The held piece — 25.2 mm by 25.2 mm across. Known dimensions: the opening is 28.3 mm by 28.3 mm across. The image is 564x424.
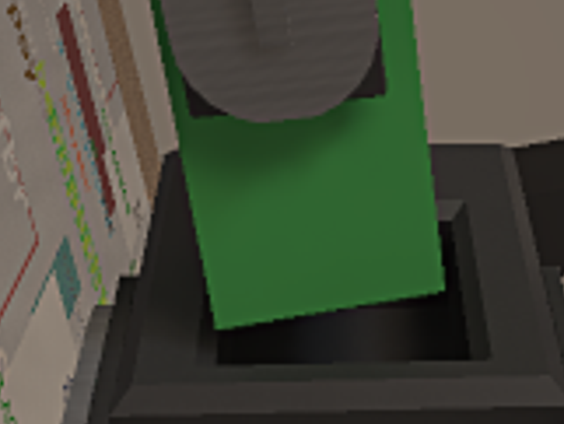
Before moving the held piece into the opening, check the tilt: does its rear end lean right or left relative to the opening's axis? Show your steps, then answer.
Tip at (322, 255)
10 mm back along its center line: (310, 181)
If it were straight, that would be at (321, 183)
The difference has a component of 10.3 px left
At about 8.76 px/mm, that's 10.3 / 8.76 = 1.2 mm
Its rear end leans asin(1.2 / 10) = 7° that way, so its tip points right
Answer: left

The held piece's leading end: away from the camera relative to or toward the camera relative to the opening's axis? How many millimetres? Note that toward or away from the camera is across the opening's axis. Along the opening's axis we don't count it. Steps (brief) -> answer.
Tip at (322, 255), opening at (342, 275)
Gap along the axis ≈ 3.0 mm
Pushed straight in, it lands at (323, 275)
Its miss has a component of 0.2 px toward the camera
Scale that way ≈ 4.99 px/mm
Offset = 0.2 / 4.99 = 0.0 mm
Answer: 0.0 mm

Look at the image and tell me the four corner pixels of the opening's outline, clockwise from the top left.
(230, 211), (451, 207), (472, 348), (214, 354)

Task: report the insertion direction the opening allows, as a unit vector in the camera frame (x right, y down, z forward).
[-0.01, 0.88, 0.47]

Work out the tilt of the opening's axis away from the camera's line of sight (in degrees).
54°

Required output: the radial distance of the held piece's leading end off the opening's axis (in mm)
2.3 mm
